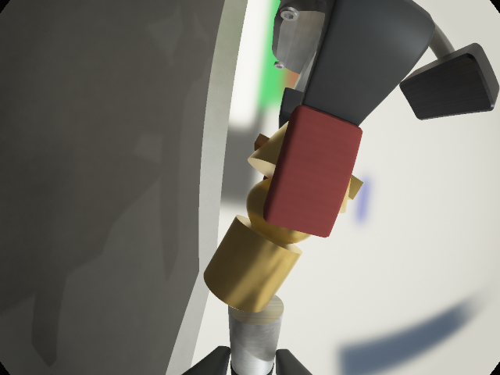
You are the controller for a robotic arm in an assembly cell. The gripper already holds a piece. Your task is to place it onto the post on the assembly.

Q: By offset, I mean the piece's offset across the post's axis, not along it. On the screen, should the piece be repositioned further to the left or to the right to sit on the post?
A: It should be repositioned further to the right.
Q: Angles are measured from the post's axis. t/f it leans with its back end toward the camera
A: false
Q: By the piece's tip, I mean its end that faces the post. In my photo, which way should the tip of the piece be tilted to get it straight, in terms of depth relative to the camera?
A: Away from the camera
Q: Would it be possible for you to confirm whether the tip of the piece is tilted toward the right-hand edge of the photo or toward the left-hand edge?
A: It is tilted toward the left-hand edge.
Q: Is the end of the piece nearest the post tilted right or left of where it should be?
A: left
